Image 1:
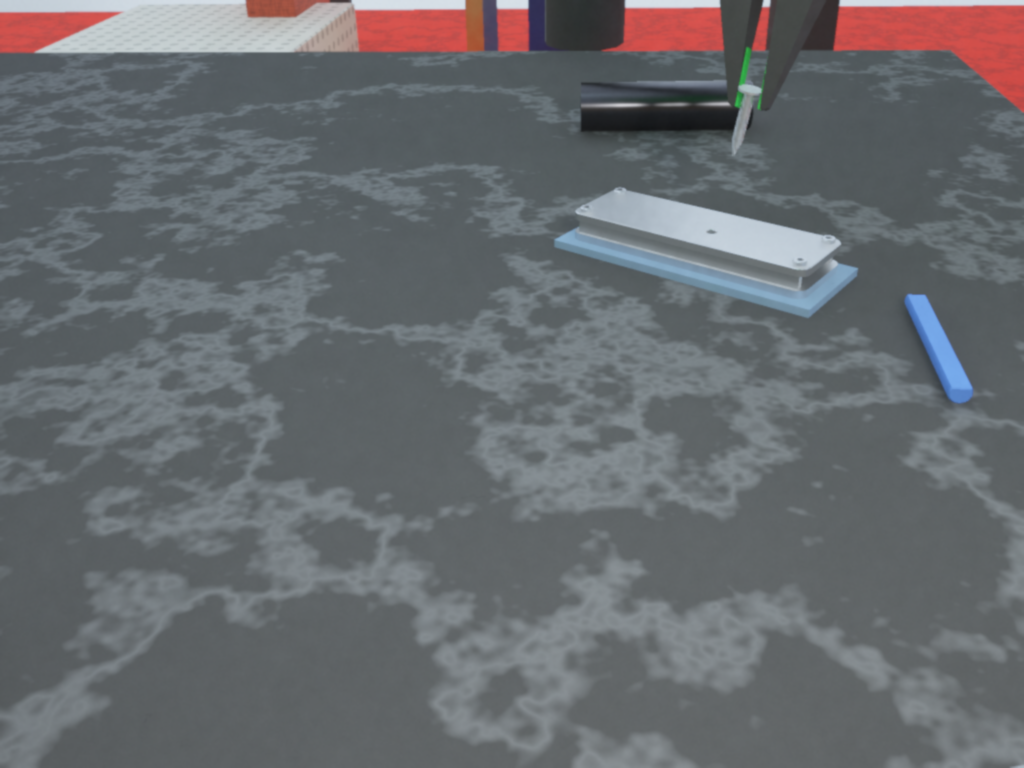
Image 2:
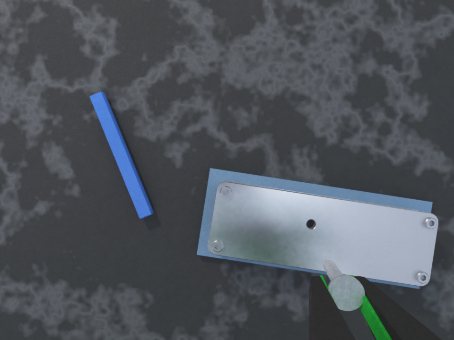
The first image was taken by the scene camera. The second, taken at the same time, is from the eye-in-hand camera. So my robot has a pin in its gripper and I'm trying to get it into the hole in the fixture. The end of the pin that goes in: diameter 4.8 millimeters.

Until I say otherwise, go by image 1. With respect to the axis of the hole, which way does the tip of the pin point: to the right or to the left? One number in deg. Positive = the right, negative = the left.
-9.0
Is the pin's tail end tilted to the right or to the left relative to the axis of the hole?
Right
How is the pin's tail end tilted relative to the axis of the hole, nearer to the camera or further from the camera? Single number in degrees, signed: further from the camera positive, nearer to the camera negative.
-3.1
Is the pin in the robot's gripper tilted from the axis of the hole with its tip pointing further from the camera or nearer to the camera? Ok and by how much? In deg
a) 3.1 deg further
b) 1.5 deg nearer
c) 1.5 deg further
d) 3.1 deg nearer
a
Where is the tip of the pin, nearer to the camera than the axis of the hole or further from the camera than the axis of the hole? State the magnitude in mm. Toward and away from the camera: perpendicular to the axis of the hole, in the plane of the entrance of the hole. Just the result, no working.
Further, 6.2 mm
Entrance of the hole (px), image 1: (711, 231)
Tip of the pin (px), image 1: (733, 155)
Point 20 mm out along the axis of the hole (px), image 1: (714, 190)
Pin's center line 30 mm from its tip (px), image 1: (750, 91)
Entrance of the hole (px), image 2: (311, 224)
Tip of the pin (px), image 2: (326, 260)
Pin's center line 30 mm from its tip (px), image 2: (345, 292)
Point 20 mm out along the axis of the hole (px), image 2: (324, 232)
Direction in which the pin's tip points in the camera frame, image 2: [0.17, 0.01, 0.99]
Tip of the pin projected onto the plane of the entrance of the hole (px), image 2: (302, 239)
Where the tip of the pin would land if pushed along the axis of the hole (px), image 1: (727, 227)
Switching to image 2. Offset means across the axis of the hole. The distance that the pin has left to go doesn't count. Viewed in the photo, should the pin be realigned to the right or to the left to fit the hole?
Right
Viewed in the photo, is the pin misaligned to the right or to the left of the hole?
Left
